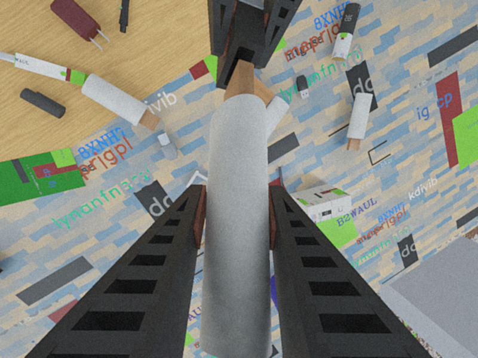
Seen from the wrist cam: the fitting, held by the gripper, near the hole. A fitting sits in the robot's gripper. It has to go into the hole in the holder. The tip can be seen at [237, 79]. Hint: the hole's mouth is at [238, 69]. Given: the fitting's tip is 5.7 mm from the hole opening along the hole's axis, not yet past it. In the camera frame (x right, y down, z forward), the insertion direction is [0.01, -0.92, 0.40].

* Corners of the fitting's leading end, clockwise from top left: [239, 59], [253, 63], [236, 96], [224, 93]
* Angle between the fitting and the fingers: 31 degrees
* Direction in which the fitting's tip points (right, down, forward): [0.01, -0.92, 0.40]
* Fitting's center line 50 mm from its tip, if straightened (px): [235, 200]
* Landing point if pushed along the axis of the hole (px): [237, 69]
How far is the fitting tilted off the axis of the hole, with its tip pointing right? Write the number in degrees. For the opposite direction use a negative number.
0
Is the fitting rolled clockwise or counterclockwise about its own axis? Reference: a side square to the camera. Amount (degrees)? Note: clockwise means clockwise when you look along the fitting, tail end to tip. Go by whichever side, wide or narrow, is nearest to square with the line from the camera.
Clockwise, 19 degrees
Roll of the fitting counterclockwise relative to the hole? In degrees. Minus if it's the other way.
0
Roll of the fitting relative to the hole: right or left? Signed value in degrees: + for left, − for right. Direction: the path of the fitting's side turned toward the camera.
0
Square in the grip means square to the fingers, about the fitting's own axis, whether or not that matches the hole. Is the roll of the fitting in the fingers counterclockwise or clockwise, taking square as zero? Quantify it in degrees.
Clockwise, 20 degrees
